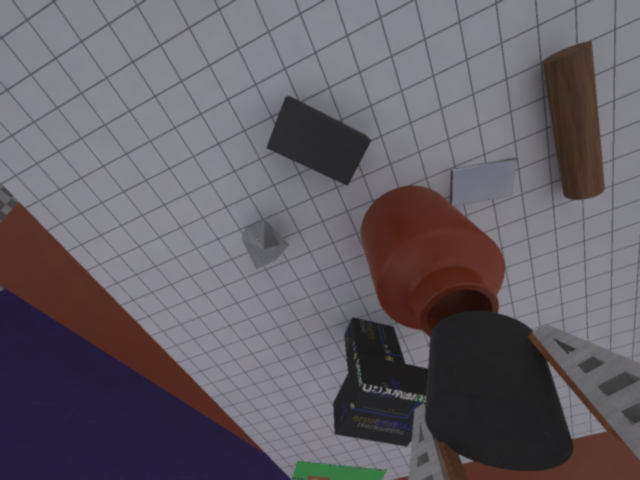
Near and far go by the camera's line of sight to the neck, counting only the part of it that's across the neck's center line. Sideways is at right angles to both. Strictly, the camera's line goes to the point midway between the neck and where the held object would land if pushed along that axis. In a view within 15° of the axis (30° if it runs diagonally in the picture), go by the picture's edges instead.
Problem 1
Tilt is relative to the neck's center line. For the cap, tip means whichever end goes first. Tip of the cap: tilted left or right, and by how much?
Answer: Right by 20°
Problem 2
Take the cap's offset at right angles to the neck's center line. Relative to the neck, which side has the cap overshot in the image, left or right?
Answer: Right
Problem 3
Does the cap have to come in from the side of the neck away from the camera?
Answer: Yes
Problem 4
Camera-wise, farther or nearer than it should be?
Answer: Farther
